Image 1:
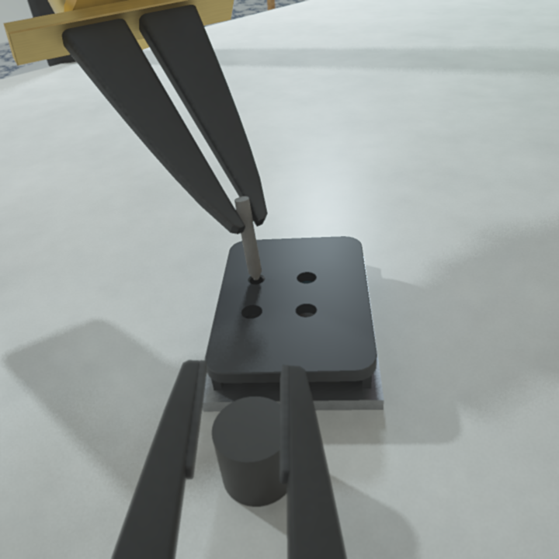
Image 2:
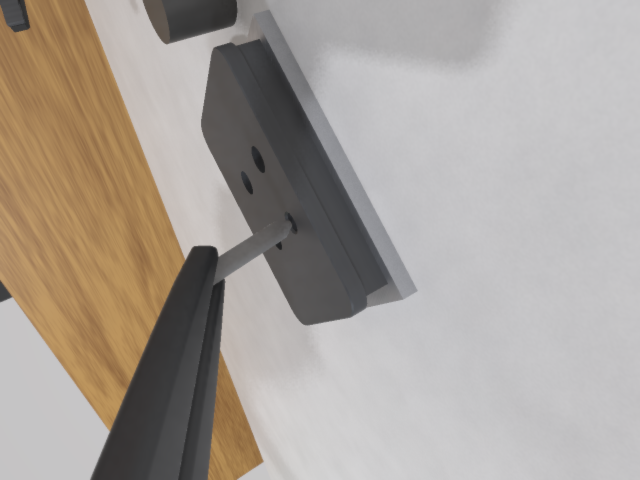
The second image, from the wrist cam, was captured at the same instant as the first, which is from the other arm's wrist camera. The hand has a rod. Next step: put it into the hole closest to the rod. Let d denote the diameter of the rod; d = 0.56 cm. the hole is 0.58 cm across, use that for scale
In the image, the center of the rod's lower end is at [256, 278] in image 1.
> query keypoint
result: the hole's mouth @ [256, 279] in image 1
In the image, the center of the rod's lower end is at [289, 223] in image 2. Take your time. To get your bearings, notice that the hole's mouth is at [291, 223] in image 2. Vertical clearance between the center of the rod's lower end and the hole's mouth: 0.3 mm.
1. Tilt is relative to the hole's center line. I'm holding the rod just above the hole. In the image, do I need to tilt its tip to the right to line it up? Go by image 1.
No

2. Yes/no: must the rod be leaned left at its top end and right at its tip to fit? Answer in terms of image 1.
no

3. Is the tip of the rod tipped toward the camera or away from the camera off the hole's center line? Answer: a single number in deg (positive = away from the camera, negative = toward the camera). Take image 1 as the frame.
-8

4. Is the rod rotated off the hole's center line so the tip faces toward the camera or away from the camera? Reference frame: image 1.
Toward
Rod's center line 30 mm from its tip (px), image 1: [243, 210]
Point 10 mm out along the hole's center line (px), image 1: [253, 259]
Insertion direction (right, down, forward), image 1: [0.08, 0.80, 0.59]
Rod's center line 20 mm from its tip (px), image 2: [231, 260]
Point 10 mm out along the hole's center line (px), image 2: [259, 237]
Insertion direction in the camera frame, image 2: [0.83, -0.41, 0.37]
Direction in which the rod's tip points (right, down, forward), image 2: [0.74, -0.51, 0.44]
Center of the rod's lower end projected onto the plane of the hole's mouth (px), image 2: [290, 222]
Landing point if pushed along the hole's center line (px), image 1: [256, 279]

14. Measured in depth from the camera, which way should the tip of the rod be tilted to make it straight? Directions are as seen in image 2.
Toward the camera
